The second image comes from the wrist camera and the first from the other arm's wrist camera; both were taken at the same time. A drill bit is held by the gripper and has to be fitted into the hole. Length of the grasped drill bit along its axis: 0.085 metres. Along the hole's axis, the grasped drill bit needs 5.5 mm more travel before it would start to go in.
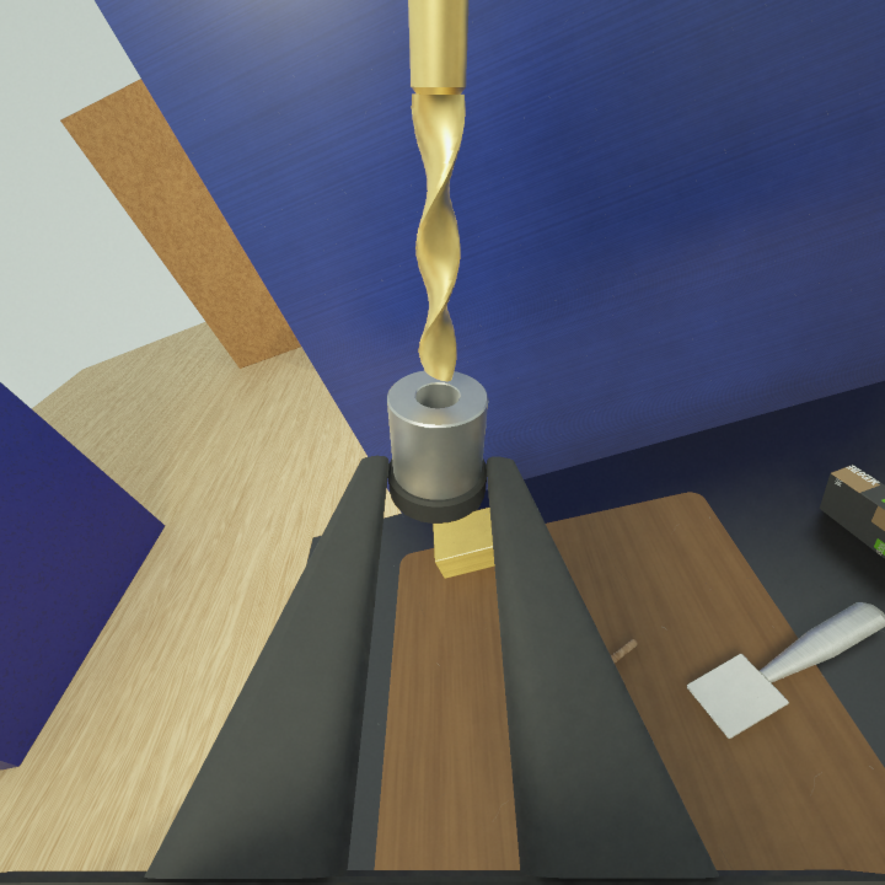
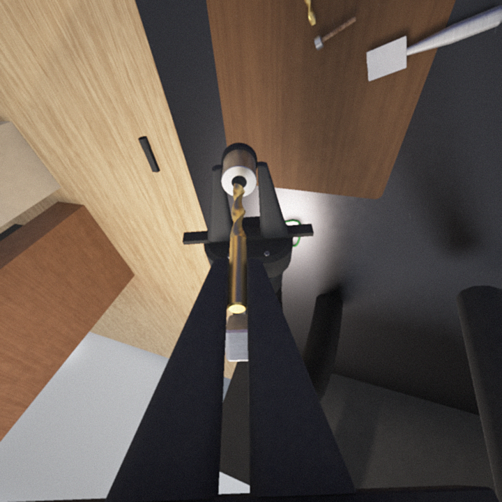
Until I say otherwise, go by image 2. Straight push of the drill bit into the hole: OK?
Yes. It's lined up and straight, so push it straight in.
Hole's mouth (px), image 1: (437, 394)
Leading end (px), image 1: (437, 373)
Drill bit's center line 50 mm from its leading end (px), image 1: (438, 61)
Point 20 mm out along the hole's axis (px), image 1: (437, 308)
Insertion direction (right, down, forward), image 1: [-0.01, 0.76, 0.65]
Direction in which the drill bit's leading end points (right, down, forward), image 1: [-0.01, 0.76, 0.65]
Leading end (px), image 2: (239, 187)
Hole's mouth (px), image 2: (239, 182)
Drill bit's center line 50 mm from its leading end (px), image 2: (238, 245)
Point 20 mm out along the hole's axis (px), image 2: (238, 201)
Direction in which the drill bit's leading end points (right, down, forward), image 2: [-0.02, -0.74, 0.67]
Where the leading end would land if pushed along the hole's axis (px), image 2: (239, 182)
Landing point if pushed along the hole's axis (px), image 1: (437, 394)
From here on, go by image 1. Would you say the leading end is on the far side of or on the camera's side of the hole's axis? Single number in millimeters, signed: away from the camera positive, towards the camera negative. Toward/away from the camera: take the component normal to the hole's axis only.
0.0
